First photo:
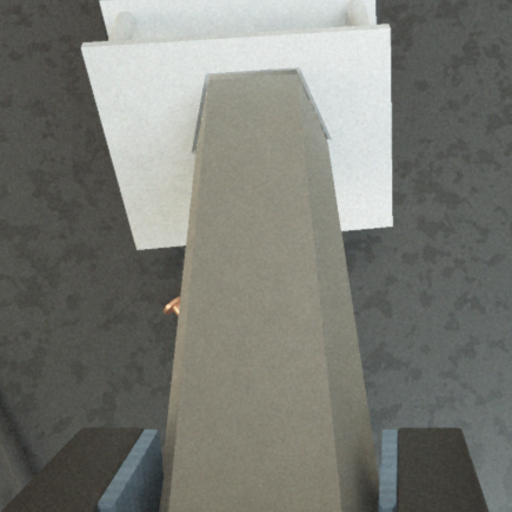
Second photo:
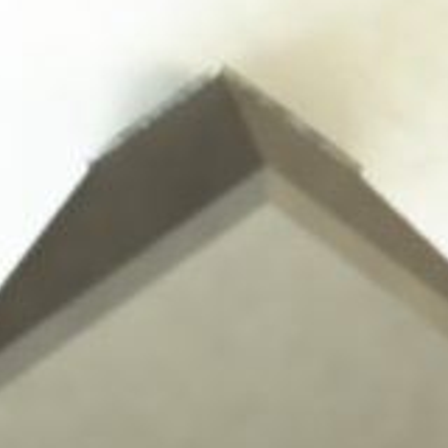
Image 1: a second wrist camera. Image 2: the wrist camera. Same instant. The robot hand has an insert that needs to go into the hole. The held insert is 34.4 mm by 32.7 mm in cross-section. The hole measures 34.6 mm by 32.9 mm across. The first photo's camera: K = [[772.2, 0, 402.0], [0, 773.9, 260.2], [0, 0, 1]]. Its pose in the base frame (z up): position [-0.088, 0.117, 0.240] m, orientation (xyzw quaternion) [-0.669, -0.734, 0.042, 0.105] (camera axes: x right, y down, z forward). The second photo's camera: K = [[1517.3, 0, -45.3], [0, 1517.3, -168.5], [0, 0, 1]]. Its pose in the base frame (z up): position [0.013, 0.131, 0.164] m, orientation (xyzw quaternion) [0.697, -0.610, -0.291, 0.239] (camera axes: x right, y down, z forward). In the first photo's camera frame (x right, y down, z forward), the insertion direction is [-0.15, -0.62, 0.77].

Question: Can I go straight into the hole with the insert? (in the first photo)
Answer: Yes. It's lined up and straight, so guide it straight in.
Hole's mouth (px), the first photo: [260, 127]
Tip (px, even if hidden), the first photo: [260, 127]
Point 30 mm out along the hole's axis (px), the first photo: [261, 191]
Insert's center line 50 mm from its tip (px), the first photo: [262, 245]
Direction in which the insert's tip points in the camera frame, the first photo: [-0.15, -0.62, 0.77]
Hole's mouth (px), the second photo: [221, 207]
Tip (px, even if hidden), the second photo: [222, 207]
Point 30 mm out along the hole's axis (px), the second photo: [225, 238]
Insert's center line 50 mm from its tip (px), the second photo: [229, 266]
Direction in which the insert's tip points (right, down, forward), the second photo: [0.16, 0.12, 0.98]
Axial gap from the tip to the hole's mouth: 0.2 mm
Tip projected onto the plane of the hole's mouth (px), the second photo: [222, 207]
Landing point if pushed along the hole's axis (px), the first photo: [260, 127]

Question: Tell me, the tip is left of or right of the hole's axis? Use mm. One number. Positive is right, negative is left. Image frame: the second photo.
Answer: 0.0
